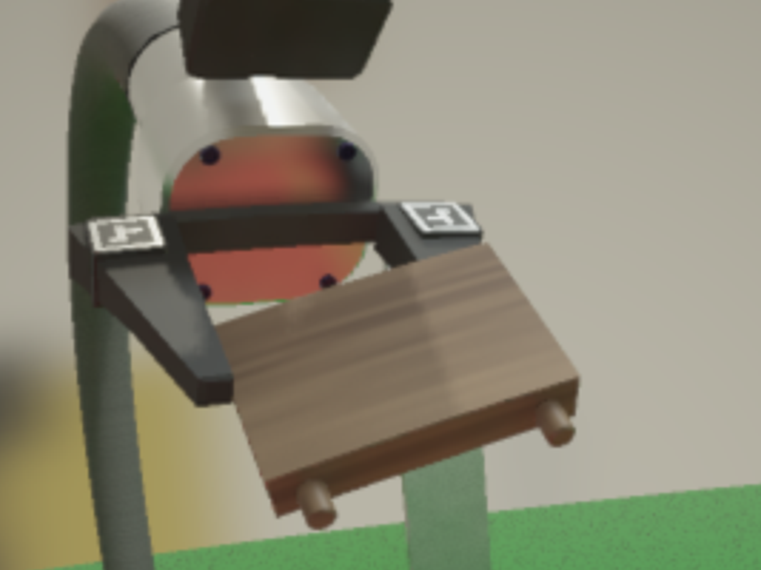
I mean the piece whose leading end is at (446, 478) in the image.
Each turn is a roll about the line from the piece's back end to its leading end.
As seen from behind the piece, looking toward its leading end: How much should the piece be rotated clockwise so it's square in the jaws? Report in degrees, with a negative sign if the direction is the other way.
-16.2

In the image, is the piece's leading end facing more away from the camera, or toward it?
toward
